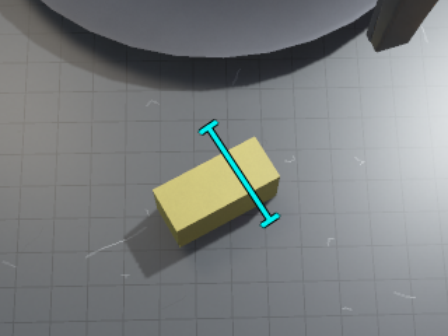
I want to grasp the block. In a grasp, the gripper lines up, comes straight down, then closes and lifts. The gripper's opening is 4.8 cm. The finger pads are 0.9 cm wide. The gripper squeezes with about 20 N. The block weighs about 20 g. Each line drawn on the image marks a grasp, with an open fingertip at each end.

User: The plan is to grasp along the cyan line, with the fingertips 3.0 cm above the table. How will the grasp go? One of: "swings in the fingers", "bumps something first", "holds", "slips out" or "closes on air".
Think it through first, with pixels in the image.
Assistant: Open fingertips: (208, 127) and (270, 220)
Way in: clear.
Between the pads: nothing. They close 0.8 cm short of it.
Answer: closes on air
